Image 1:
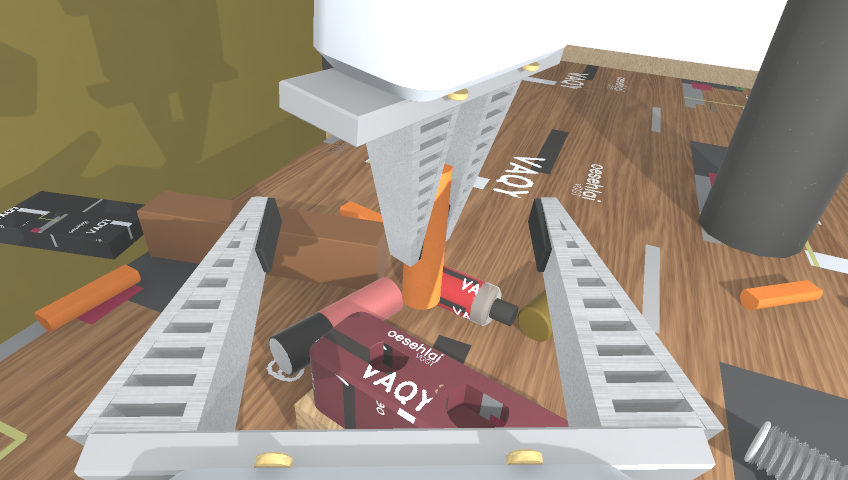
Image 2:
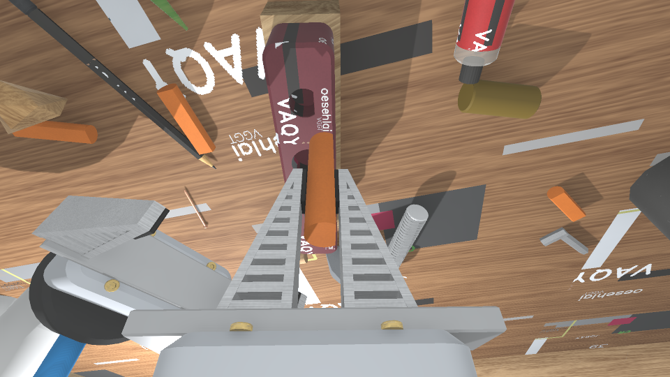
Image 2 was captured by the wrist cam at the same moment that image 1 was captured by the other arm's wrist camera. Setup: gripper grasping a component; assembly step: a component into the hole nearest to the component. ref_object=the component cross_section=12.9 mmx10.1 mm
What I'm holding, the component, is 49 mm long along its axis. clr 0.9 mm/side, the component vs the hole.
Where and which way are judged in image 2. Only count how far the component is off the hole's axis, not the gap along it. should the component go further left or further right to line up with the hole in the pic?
further left
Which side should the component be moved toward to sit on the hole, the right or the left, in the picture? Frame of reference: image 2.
left
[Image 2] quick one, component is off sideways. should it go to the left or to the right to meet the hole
to the left
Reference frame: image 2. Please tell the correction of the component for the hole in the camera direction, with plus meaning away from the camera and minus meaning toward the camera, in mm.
-5 mm
